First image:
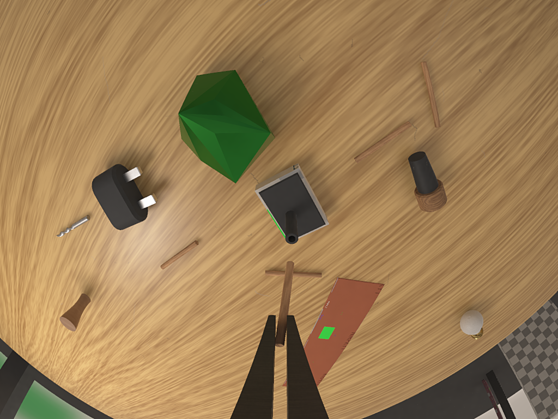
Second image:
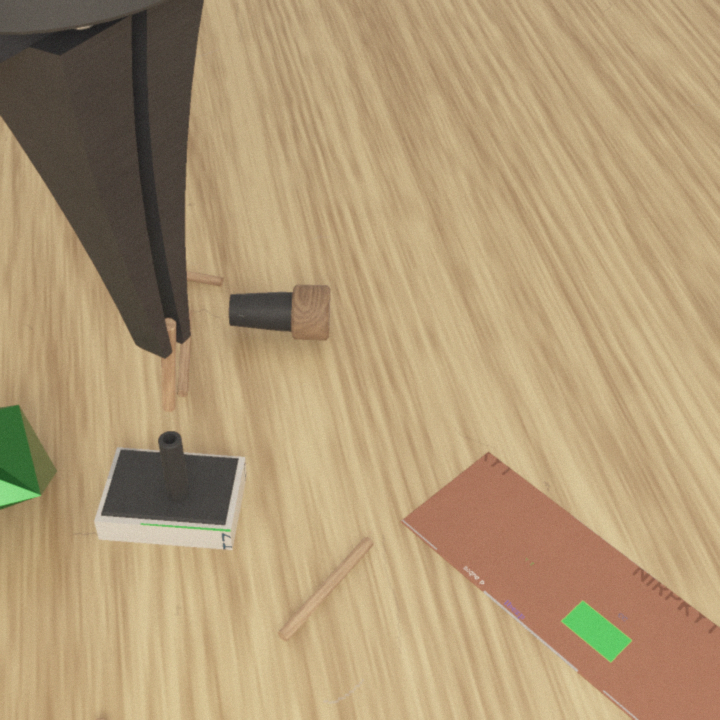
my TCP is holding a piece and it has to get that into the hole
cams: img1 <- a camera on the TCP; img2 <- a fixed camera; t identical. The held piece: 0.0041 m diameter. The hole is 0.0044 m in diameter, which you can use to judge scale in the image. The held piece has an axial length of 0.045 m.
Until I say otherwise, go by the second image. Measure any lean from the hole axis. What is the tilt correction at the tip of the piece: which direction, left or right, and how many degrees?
Right, 4°
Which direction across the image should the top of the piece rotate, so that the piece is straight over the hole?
Left
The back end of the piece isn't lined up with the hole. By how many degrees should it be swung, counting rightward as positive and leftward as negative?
-4°
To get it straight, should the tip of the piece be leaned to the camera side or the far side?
Lean it 14° to the camera side.
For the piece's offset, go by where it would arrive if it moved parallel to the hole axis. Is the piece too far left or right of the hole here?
right
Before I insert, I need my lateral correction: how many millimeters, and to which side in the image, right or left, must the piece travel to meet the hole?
1 mm, left
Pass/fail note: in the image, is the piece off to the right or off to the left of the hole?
Off to the right
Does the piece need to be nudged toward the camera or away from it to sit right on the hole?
Away from it
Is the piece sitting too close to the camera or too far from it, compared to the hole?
Too close
